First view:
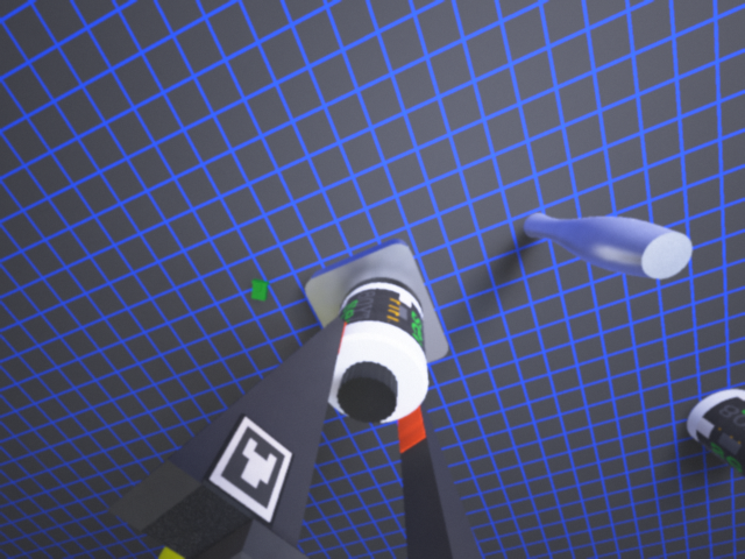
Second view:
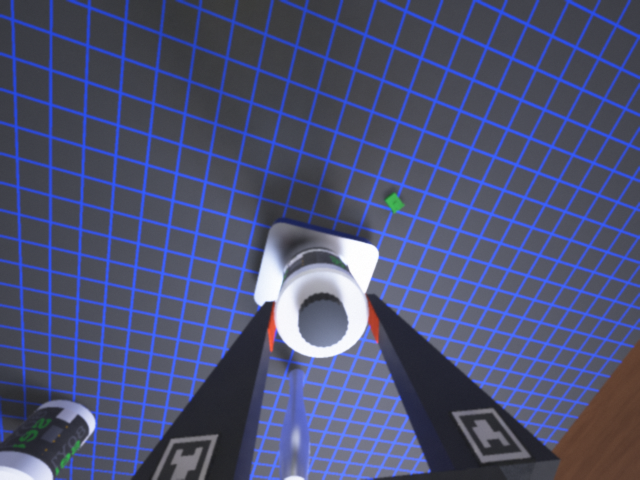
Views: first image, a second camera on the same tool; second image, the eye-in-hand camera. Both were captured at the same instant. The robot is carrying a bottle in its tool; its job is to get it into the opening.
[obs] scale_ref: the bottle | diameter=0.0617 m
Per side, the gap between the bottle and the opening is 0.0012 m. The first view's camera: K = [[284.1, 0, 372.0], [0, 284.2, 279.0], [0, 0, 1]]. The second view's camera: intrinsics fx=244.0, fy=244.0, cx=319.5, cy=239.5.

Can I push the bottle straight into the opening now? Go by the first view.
Not yet. Swing the bottle's tail end 6 degrees right and 5 degrees toward the camera, pivoting on its leading end. Then push it straight in.
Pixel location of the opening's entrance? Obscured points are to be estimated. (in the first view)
(380, 316)
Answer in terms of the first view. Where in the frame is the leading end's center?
(381, 319)
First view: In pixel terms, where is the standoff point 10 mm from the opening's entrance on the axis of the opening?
(381, 322)
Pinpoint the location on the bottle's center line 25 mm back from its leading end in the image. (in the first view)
(377, 339)
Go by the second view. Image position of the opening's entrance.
(317, 279)
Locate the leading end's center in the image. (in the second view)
(317, 281)
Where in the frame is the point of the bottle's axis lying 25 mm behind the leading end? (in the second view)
(318, 291)
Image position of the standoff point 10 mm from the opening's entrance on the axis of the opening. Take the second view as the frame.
(317, 284)
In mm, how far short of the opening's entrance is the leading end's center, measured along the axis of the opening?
4.6 mm
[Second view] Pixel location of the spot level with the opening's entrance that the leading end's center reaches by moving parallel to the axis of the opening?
(316, 279)
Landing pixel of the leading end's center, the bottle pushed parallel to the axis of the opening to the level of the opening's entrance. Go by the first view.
(381, 317)
